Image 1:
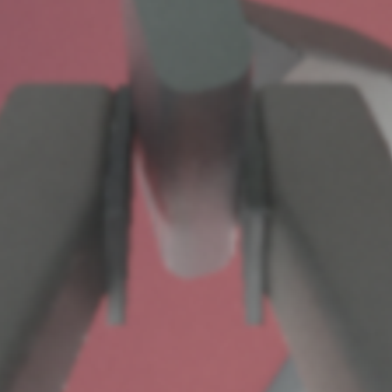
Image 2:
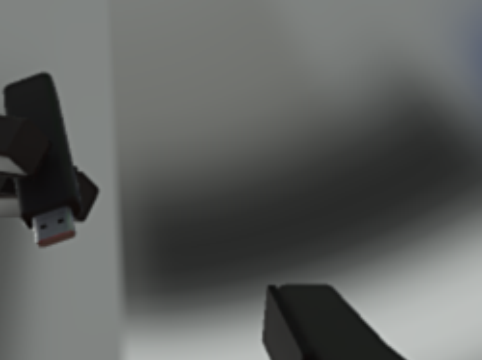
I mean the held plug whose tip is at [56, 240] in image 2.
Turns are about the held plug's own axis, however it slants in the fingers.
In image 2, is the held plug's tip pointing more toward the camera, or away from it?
toward
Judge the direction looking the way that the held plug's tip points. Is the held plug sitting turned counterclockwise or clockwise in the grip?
counterclockwise
